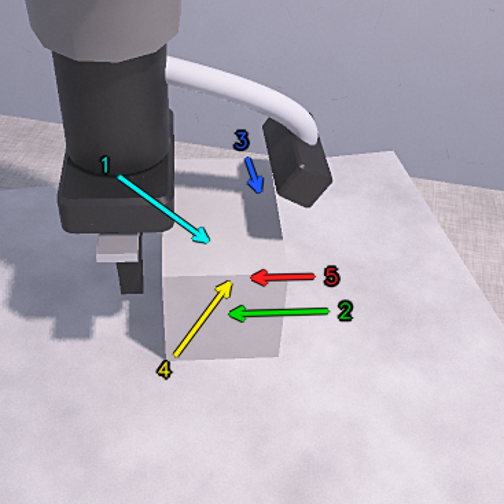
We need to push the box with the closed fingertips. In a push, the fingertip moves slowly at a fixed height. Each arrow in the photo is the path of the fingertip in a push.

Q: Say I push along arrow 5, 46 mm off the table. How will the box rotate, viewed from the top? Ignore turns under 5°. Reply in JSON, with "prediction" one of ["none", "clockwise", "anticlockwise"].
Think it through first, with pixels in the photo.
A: The push goes from [312, 276] to [253, 277].
In the photo, it goes mostly left.
The center of mass is at [219, 255]. Projected to the push's height, it's at [220, 246].
The push's line passes below the center of mass.
Pushing left, below the center of mass, turns it clockwise.
Answer: {"prediction": "clockwise"}
